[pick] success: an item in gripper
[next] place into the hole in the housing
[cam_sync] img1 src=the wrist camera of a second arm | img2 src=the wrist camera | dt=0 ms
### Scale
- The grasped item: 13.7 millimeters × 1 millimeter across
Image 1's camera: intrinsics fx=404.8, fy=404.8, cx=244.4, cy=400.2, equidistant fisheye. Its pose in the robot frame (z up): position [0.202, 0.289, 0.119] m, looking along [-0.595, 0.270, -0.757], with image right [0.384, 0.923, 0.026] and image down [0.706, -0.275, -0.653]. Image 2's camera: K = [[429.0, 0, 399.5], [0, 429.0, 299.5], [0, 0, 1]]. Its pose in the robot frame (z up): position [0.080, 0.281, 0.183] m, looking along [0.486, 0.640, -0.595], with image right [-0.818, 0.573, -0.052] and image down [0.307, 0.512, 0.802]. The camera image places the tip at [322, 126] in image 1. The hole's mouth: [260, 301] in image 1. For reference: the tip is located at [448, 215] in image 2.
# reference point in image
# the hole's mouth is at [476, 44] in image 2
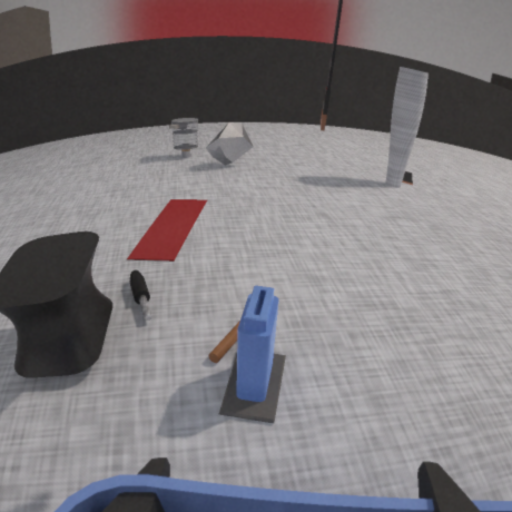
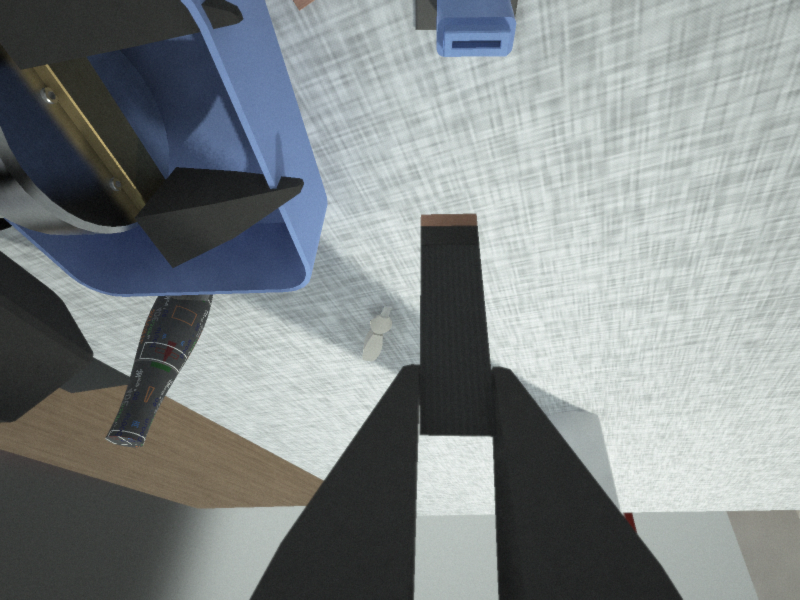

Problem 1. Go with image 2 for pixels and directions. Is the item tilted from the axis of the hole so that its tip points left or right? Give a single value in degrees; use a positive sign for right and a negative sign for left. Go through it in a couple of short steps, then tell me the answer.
Tip at [448, 215]
50 mm back along its center line: [457, 411]
If it were straight, that would be at [452, 406]
The difference has a component of 3.4 px right
At about 5.55 px/mm, that's 3.4 / 5.55 = 0.6 mm
Its rear end leans asin(0.6 / 50) = 1° that way, so its tip points left
So: -1

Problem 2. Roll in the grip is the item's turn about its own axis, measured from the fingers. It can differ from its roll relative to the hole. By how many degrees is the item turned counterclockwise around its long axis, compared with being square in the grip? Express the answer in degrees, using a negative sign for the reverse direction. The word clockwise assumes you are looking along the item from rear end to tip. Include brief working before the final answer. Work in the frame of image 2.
Across its tip, its midline runs from [420, 215] to [476, 214]
Square in the fingers, that would run from [420, 215] to [476, 214]
So it's rolled about 0°
So: 0

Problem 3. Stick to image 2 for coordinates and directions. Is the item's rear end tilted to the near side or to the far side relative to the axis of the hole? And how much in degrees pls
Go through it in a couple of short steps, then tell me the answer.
Tip at [448, 215]
50 mm back along its center line: [457, 411]
If it were straight, that would be at [452, 406]
The difference has a component of 5.1 px to the far side
At about 2.22 px/mm, that's 5.1 / 2.22 = 2.3 mm
Its rear end leans asin(2.3 / 50) = 3° that way, so its tip points to the near side
So: 3 deg to the far side

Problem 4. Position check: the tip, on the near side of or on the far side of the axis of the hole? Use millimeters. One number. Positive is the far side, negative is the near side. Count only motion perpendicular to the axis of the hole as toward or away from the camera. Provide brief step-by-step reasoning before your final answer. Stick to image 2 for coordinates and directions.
Image 2: tip at [448, 215], hole at [476, 44]
Image 1: tip at [322, 126], hole at [260, 301]
Let g be the gap along the axis, d the offset away from image 2's camera, and s the offset to the right in image 2
s ≈ -10.6 mm
In image 2 it looks 34.7 mm out along the axis: 0.39 g + 0.92 d + 0.08 s = 34.7
In image 1 it looks 44.9 mm out along the axis: 0.82 g + 0.02 d + 0.57 s = 44.9
Solving: g = 61.8 mm, d = 12.4 mm
So: +12.4

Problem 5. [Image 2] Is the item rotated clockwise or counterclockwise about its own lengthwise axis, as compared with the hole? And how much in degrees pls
1 deg counterclockwise
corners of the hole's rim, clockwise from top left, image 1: [260, 289], [266, 290], [259, 314], [253, 313]
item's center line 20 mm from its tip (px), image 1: [333, 50]
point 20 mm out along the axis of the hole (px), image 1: [263, 249]
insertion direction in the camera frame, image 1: [-0.03, 0.65, 0.76]
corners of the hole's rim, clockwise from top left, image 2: [452, 41], [501, 40], [500, 47], [451, 48]
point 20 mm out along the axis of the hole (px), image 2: [480, 76]
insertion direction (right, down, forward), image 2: [0.05, -0.80, 0.60]
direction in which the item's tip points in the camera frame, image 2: [0.03, -0.83, 0.56]
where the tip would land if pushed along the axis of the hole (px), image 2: [445, 88]
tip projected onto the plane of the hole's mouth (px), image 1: [297, 322]

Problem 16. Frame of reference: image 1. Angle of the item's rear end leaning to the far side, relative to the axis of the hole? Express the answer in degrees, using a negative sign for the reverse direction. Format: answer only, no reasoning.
+1

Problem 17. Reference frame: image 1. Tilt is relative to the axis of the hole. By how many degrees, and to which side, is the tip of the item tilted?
3° to the left

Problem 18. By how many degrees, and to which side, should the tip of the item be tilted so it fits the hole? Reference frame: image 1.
3° to the right
